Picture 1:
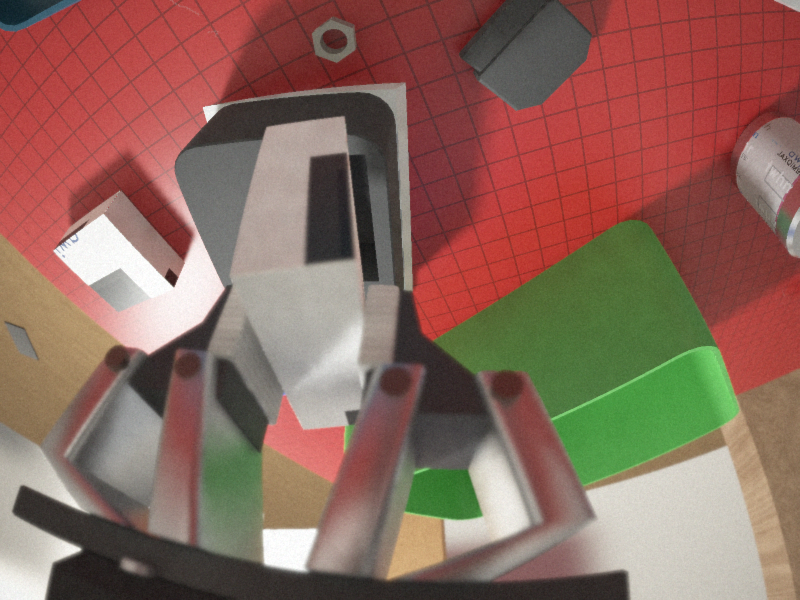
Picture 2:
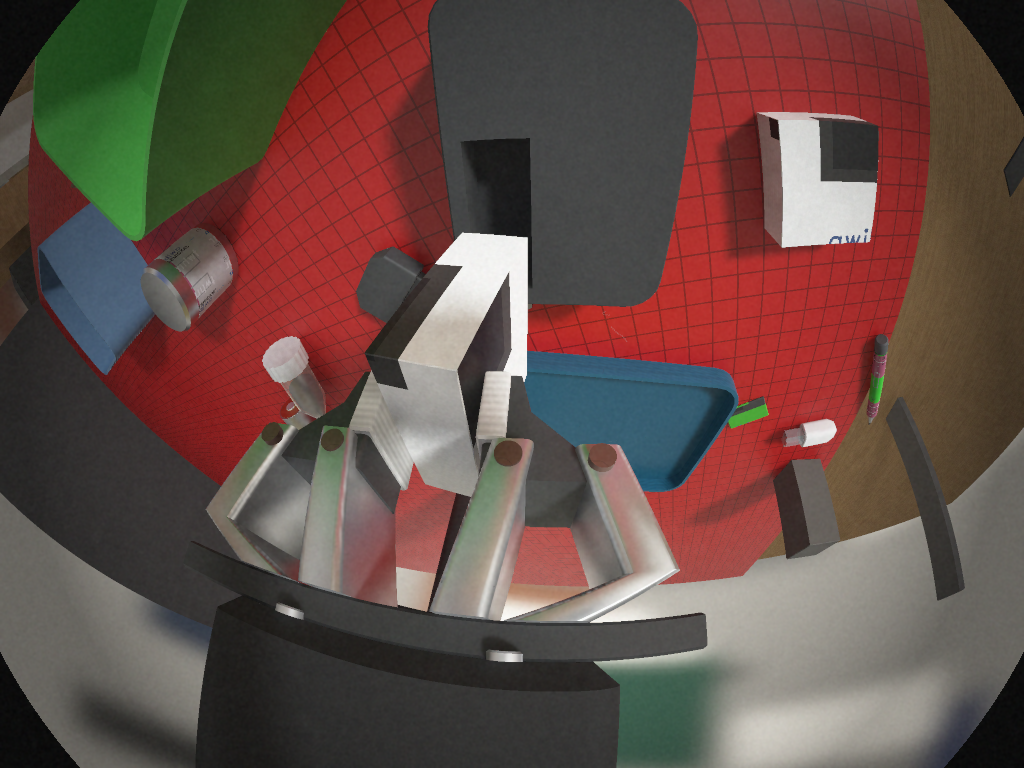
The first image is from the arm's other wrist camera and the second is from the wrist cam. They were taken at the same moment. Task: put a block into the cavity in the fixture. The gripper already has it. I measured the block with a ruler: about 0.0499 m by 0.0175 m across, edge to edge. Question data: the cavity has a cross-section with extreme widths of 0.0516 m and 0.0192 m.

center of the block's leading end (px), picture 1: (320, 209)
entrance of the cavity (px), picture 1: (343, 225)
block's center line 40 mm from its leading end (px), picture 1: (320, 335)
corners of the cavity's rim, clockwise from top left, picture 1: (300, 157), (365, 154), (379, 281), (327, 280)
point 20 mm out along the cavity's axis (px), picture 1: (332, 269)
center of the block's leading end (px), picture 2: (498, 310)
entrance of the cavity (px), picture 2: (500, 219)
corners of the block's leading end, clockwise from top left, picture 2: (462, 232), (527, 237), (527, 373), (478, 364)
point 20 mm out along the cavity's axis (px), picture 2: (493, 248)
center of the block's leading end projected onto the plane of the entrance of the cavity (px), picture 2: (504, 276)
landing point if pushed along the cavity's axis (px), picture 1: (334, 169)

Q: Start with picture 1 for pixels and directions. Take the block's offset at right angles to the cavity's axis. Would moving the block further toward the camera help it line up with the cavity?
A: No

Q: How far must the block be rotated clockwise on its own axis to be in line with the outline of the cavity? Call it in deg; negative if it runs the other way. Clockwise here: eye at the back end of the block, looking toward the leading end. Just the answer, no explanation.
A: -1

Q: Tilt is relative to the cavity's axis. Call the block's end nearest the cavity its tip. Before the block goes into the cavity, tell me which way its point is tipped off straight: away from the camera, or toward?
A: Away

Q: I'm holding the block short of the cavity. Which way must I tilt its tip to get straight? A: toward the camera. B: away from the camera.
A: A

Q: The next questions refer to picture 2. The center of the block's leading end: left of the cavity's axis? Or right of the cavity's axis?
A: right

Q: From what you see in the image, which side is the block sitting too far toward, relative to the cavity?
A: The right
